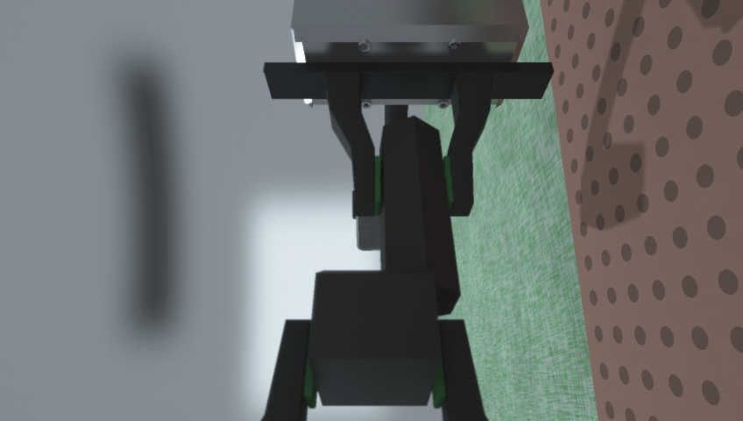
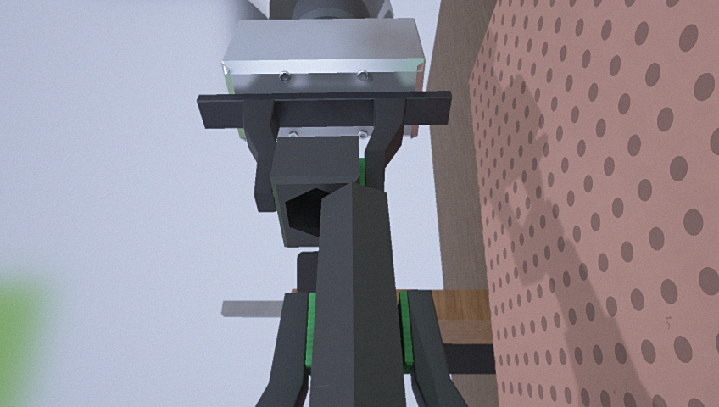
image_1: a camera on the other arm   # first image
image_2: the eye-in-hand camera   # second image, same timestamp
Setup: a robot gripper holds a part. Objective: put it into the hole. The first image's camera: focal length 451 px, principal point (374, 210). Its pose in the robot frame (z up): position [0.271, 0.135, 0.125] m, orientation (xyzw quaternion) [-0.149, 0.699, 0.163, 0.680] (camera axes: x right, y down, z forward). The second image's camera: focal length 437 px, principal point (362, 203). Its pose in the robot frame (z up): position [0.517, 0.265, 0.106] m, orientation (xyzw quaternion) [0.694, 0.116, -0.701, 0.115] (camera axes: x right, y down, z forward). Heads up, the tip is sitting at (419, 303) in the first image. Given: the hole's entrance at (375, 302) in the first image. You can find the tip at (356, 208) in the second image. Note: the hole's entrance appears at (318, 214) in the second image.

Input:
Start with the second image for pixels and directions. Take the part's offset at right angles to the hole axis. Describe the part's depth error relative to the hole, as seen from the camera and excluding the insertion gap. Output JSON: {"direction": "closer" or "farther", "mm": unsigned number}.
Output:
{"direction": "closer", "mm": 5}
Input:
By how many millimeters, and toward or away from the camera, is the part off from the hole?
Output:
5 mm toward the camera.
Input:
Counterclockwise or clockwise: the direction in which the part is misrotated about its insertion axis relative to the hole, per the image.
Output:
counterclockwise
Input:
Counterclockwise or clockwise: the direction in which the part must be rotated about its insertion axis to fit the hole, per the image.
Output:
clockwise
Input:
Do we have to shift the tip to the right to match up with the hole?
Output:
No
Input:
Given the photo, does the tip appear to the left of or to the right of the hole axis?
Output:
Right
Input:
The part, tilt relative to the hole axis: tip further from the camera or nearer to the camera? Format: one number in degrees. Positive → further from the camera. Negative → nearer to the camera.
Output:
0.0
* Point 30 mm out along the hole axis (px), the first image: (375, 218)
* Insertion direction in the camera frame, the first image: [0.00, 0.78, -0.62]
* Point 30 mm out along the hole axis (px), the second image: (314, 287)
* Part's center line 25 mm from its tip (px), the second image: (357, 269)
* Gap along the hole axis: 2 mm
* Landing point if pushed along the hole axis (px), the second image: (356, 204)
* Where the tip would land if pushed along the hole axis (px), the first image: (420, 309)
